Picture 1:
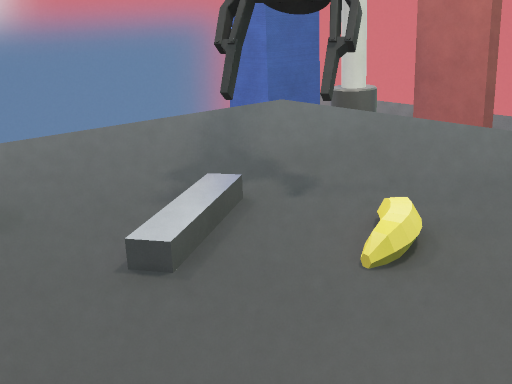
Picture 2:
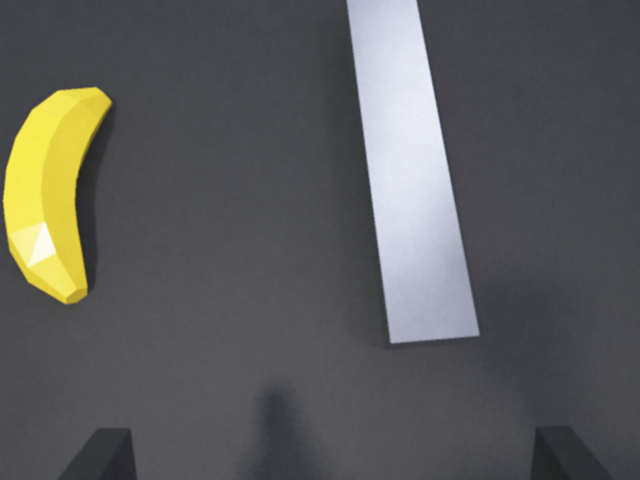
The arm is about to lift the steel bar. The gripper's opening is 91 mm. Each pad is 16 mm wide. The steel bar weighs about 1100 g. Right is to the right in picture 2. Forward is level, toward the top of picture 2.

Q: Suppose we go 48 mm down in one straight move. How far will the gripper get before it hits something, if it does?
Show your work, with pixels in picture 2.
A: Path of the gripper's tip: (331, 457) to (331, 445)
Height above the table: 91 mm to 44 mm
Nothing is in the way.
Answer: All the way
